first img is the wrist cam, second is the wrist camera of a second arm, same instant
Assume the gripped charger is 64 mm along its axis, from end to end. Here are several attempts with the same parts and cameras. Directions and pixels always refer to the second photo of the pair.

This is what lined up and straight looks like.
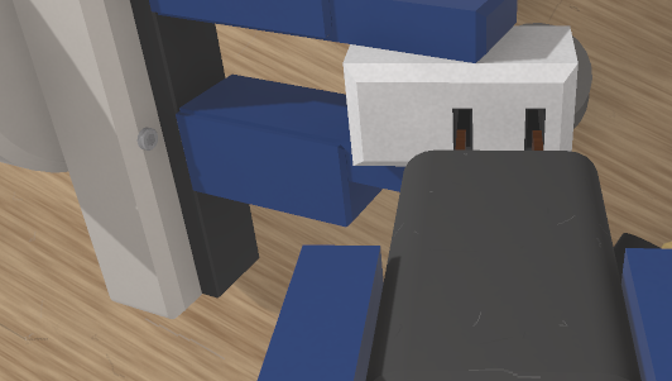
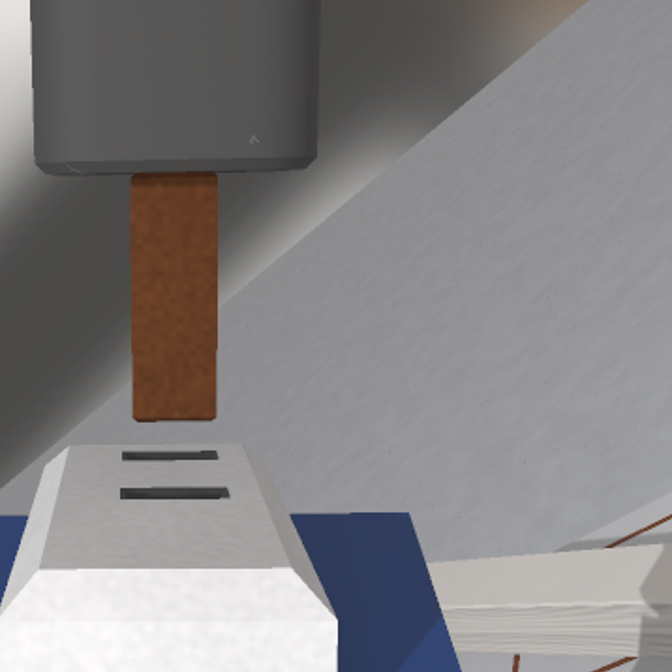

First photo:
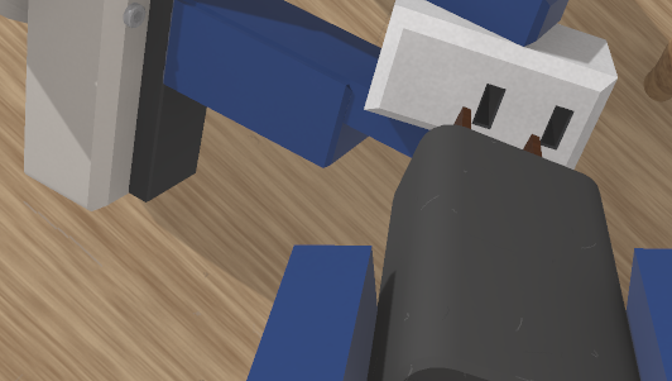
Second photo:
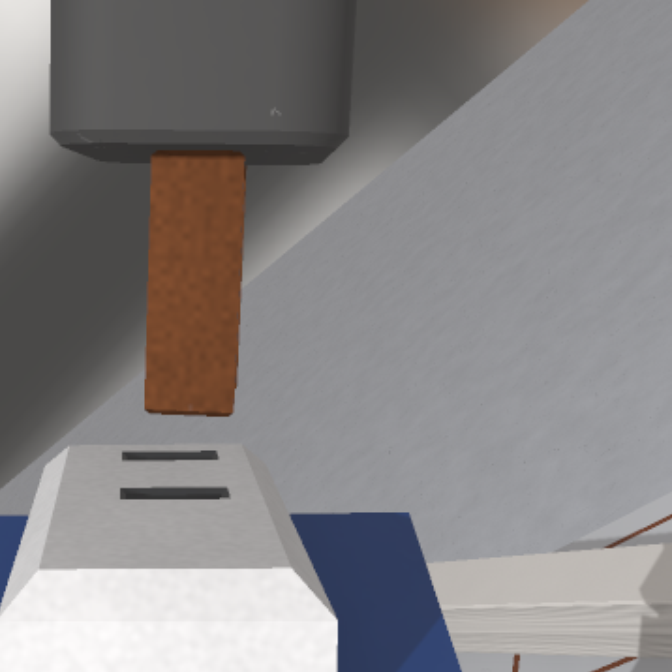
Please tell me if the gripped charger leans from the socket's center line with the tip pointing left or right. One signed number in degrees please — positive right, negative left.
-2

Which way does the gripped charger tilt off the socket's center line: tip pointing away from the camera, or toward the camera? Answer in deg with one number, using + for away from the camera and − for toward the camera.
-2

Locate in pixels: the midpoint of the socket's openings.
(172, 473)

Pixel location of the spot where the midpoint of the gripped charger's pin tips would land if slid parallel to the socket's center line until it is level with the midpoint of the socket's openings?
(193, 488)

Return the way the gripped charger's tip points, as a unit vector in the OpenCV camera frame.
[-0.02, 0.98, 0.19]

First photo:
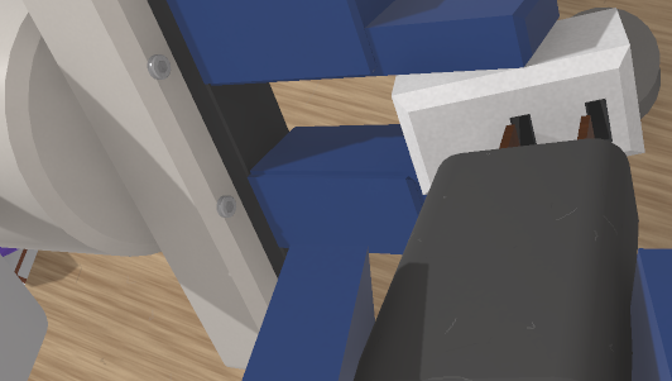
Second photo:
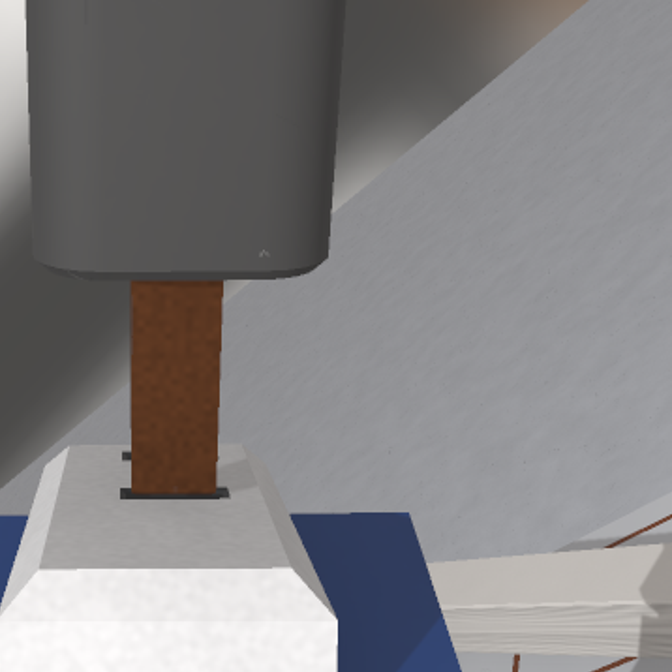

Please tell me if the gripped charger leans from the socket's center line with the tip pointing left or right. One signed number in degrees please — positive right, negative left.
-1

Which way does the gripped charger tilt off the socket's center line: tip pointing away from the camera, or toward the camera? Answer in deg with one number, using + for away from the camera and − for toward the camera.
10

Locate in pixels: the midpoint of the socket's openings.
(172, 473)

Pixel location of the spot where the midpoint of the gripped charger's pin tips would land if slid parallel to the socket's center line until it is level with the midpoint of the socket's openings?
(170, 478)

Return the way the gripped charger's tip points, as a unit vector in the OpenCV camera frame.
[0.01, 0.92, 0.39]

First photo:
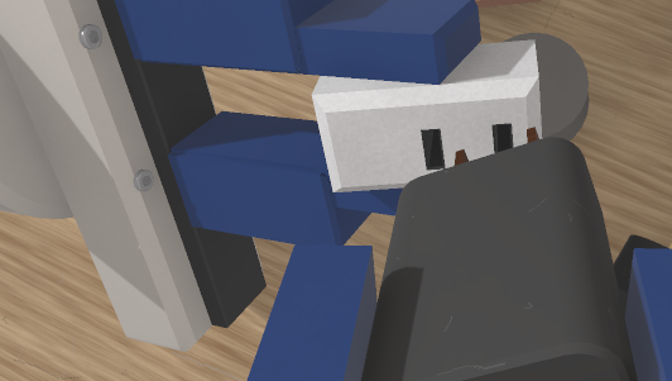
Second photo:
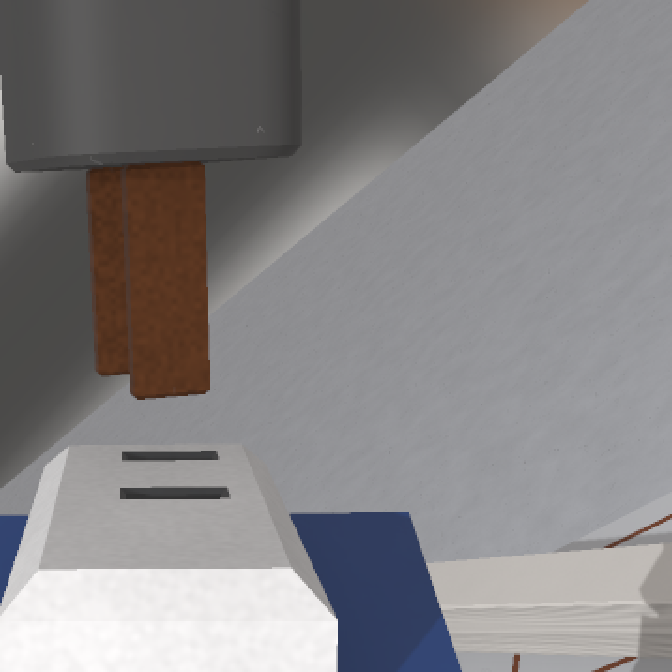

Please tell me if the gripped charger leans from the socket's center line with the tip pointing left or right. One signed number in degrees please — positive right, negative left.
2

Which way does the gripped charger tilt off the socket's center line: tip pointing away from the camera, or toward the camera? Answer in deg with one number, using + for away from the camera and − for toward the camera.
0

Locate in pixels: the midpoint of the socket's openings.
(172, 473)

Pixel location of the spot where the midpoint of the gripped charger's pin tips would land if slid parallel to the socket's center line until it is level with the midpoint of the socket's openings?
(150, 456)

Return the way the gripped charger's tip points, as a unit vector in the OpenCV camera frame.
[0.05, 0.97, 0.22]

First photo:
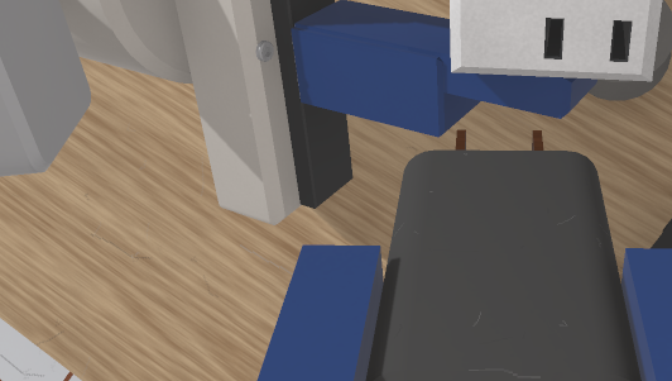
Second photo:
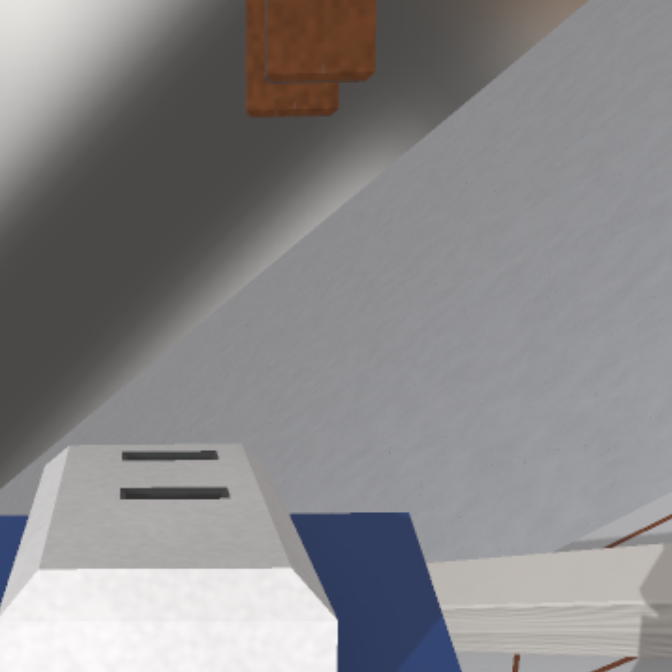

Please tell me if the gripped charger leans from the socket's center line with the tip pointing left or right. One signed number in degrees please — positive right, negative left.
1

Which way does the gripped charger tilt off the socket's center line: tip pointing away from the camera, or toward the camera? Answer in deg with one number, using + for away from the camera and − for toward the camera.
-6

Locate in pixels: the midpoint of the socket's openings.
(172, 473)

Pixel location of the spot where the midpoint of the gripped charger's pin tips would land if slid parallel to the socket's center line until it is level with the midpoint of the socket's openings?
(295, 520)

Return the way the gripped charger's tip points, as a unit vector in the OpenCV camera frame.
[0.02, 0.99, 0.12]

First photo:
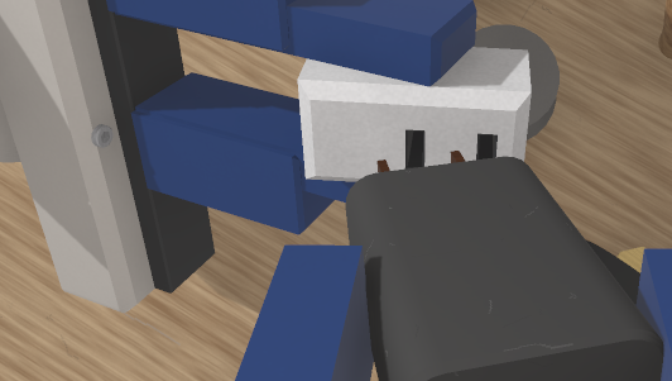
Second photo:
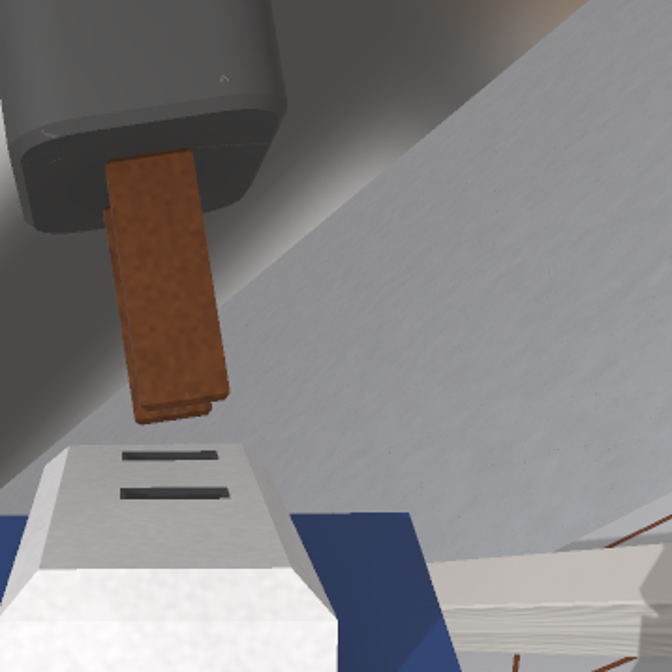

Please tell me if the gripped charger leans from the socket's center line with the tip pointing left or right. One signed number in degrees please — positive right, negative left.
9

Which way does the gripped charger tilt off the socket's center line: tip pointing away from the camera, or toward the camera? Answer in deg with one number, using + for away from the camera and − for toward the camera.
-15

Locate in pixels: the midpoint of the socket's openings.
(172, 473)

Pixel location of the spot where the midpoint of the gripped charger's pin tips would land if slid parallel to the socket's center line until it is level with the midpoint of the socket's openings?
(179, 489)

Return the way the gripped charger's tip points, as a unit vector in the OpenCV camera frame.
[0.15, 0.99, -0.06]
